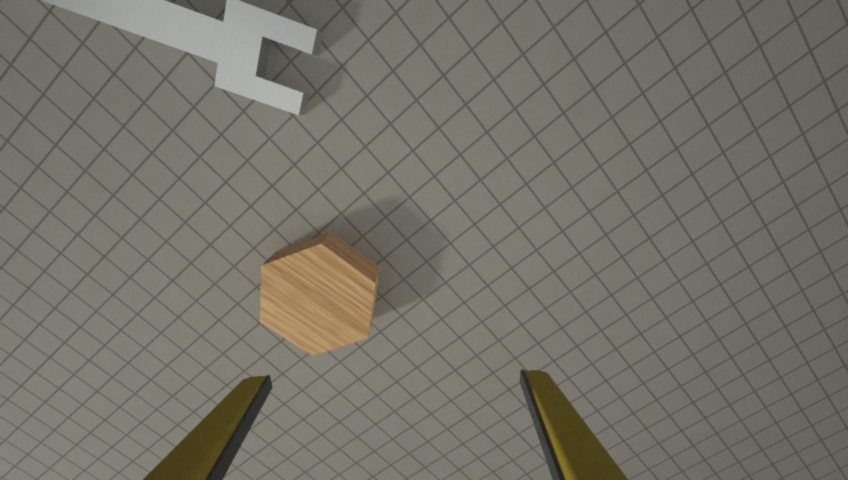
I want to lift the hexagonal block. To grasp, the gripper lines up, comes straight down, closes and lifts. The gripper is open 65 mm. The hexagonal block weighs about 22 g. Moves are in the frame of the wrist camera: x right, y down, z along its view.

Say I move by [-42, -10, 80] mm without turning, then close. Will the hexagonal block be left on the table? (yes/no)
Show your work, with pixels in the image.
Open fingertips: [251, 296] and [387, 293]
Their height above the table: 9 mm
Way in: clear.
The fingers overlap it by 7 mm from their tips.
Width at the pads: 51 mm
Once gripped, the pads press on it about 10° from head-on.
Weight: about 22 g
Center of mass: [321, 294], 2 mm horizontally from the middle of where it's gripped
The pads can hold that.
Answer: no
